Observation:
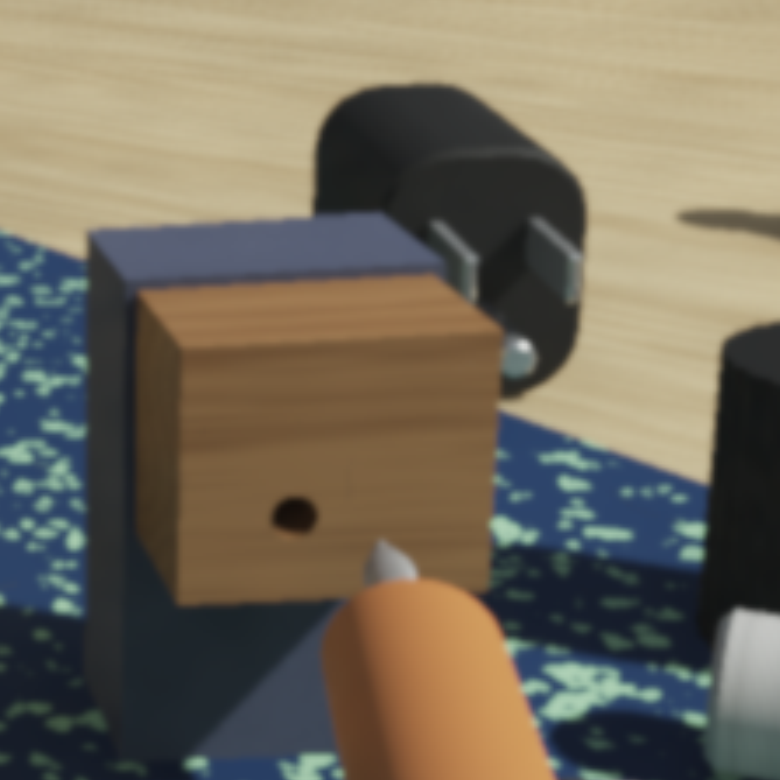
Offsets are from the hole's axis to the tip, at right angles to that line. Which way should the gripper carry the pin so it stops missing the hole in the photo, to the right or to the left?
It should carry it to the left.

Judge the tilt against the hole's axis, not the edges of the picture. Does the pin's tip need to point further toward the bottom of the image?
Yes

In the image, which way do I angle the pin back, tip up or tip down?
Tip down

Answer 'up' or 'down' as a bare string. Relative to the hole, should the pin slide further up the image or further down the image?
down

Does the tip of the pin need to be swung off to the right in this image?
No.
